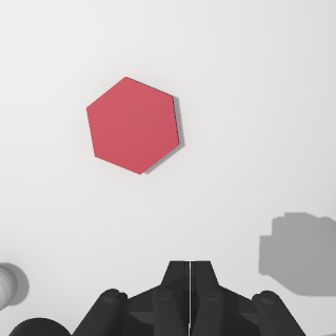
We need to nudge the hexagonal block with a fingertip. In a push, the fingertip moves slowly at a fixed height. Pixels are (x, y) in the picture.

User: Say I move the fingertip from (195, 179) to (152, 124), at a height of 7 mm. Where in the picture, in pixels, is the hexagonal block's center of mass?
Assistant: (134, 125)

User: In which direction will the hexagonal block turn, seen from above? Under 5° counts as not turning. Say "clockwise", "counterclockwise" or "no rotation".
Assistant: counterclockwise
